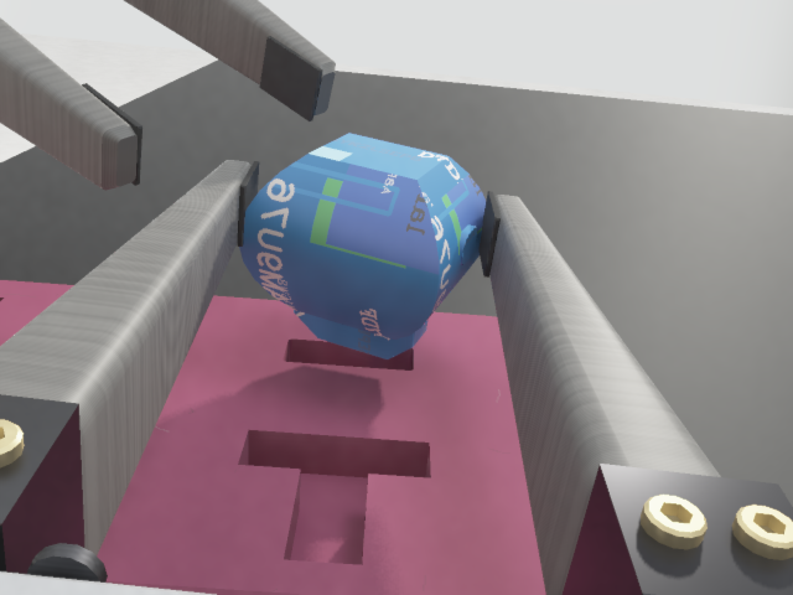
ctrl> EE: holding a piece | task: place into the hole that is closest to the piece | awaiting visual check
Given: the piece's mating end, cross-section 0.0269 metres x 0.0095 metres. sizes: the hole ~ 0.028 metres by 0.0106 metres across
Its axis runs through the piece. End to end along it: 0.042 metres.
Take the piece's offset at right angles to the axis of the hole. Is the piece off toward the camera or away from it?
toward
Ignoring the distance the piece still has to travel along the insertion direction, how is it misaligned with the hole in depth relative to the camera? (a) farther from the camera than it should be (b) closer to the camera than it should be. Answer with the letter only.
b
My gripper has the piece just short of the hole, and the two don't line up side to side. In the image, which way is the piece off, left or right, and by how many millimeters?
Right, 1.5 mm
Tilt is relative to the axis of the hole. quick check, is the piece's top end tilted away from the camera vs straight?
no
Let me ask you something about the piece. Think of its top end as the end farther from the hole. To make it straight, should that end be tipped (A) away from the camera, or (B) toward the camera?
A
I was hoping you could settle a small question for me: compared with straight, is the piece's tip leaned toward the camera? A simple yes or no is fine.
No
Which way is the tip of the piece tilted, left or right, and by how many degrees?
Left, 3 degrees
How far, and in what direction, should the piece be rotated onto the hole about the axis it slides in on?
20 degrees counterclockwise
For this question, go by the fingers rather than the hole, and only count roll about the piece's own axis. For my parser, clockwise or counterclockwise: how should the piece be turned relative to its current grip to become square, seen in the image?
counterclockwise
